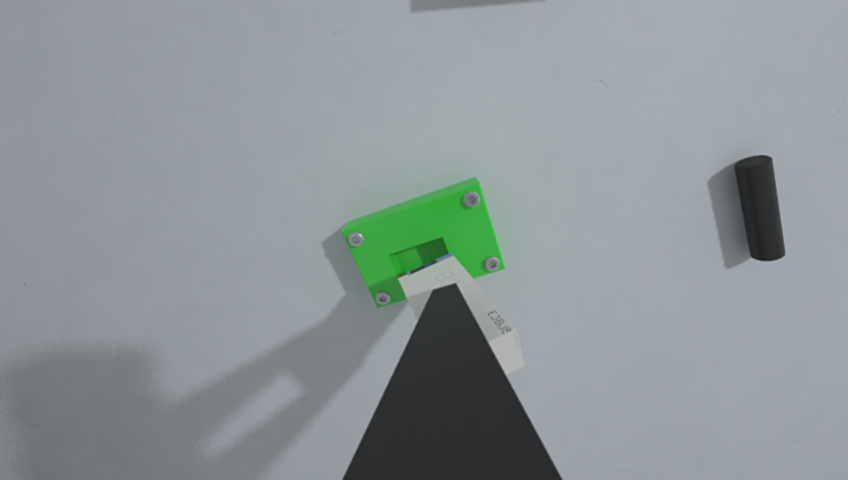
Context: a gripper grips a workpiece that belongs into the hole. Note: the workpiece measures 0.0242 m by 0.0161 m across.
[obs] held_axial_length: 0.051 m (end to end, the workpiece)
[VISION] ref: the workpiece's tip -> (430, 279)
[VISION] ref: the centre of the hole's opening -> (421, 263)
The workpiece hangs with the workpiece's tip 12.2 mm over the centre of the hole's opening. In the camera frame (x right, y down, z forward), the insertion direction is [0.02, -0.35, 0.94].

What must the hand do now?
Swing the workpiece's tail end 18° to the left and 3° toward the viewer, pivoting on its leading end. Shift the workpiece 4 mm to the left and 2 mm toward the viewer. Then slide it straight in.

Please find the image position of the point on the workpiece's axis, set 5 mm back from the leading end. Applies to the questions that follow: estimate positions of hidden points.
(433, 285)

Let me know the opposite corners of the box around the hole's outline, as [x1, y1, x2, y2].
[387, 236, 455, 288]

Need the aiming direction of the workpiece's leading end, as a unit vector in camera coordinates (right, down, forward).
[-0.30, -0.39, 0.87]

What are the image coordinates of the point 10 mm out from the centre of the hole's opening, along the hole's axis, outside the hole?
(421, 272)

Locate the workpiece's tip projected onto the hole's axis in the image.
(421, 275)

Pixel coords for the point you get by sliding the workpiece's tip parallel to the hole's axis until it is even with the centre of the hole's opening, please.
(430, 267)

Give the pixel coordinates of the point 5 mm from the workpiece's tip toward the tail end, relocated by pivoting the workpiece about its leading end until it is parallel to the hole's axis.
(430, 285)
